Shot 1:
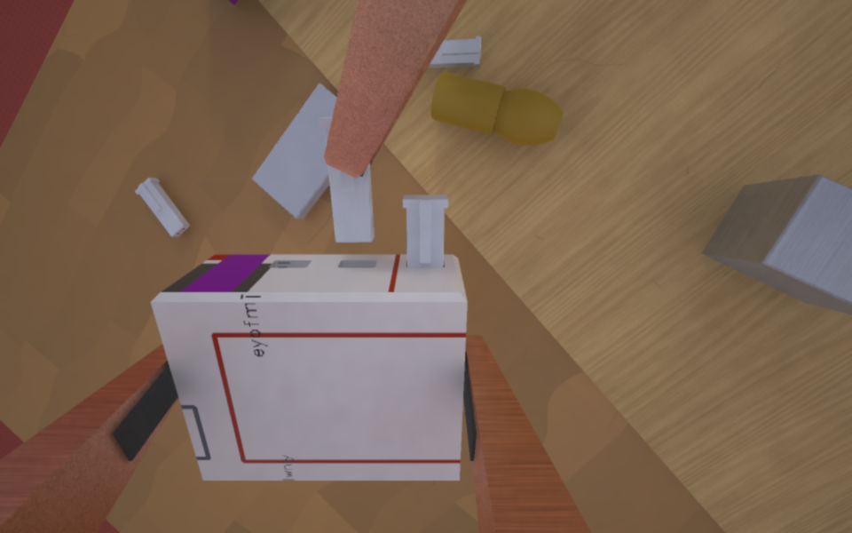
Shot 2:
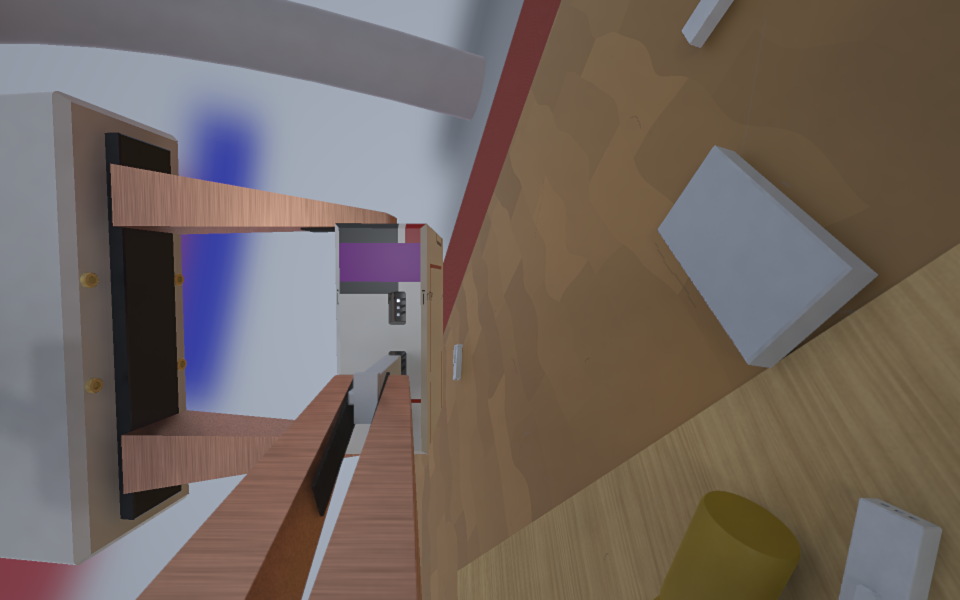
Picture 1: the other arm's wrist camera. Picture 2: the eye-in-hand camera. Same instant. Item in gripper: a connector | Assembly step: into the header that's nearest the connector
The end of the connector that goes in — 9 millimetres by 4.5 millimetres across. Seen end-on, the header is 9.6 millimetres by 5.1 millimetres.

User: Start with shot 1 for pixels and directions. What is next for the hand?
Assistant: It's lined up and straight, so slide it straight in.
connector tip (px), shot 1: (355, 239)
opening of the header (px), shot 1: (358, 263)
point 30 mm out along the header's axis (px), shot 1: (349, 139)
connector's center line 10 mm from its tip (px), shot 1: (352, 199)
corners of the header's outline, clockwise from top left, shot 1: (341, 260), (378, 260), (375, 267), (337, 267)
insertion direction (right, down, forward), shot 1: [0.00, 0.93, 0.38]
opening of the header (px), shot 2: (397, 367)
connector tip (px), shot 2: (393, 371)
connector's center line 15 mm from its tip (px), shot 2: (380, 384)
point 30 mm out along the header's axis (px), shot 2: (371, 395)
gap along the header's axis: 6 mm
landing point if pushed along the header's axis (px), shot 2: (397, 366)
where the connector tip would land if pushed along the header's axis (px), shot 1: (357, 263)
